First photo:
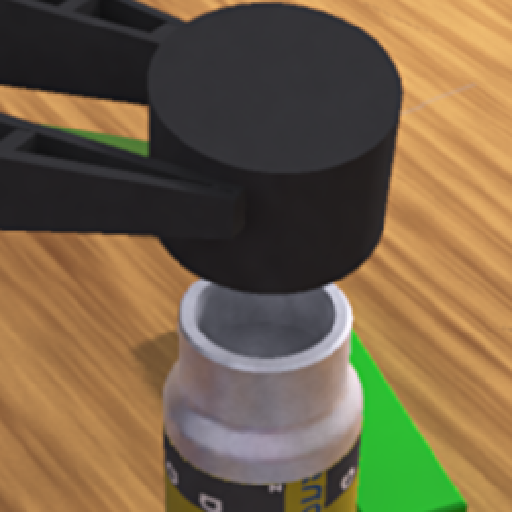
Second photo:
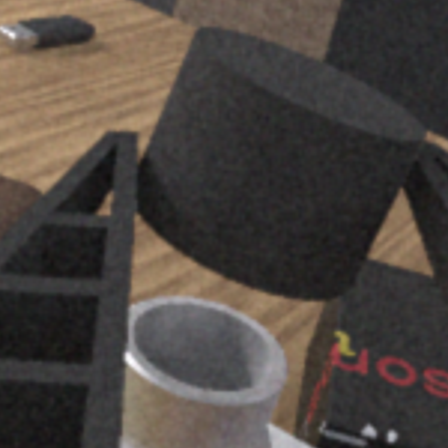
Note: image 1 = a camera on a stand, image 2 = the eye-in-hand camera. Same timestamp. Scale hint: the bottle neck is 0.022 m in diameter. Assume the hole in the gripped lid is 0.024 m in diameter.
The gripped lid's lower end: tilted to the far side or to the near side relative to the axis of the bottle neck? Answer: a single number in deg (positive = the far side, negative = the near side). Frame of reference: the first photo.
10
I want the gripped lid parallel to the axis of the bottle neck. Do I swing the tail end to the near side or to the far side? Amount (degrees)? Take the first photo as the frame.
Far side, 10 deg
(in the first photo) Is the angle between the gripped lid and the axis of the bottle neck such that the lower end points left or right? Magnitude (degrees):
Left, 2 deg
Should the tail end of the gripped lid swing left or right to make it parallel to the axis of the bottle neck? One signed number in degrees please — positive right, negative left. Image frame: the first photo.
-2
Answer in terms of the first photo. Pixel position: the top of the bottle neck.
(265, 312)
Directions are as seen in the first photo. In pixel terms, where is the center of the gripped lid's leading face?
(267, 208)
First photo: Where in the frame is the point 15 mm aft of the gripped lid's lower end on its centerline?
(274, 116)
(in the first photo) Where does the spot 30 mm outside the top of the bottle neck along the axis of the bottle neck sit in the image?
(269, 110)
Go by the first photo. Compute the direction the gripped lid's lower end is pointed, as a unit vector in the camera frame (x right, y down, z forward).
[-0.11, 0.65, 0.75]
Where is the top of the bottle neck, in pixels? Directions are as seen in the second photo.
(203, 345)
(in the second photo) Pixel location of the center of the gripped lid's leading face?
(241, 234)
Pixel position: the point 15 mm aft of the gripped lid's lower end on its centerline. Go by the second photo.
(294, 120)
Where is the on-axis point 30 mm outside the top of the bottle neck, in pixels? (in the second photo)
(273, 128)
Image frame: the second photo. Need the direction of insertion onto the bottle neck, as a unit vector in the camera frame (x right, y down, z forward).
[-0.21, 0.93, 0.32]
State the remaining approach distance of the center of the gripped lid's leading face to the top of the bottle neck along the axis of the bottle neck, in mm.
16.2 mm
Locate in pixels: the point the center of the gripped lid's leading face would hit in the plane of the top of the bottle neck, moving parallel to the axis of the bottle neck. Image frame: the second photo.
(204, 344)
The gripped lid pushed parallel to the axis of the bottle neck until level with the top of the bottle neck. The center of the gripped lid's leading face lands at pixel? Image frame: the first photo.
(265, 312)
